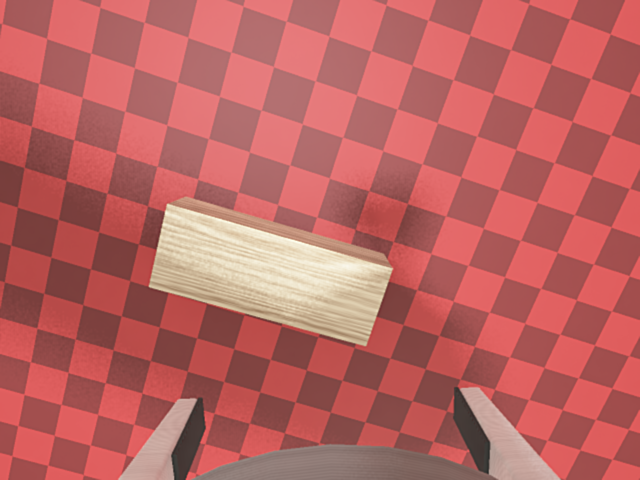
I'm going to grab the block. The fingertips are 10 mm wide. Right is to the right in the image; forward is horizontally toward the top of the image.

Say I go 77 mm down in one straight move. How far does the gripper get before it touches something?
All the way
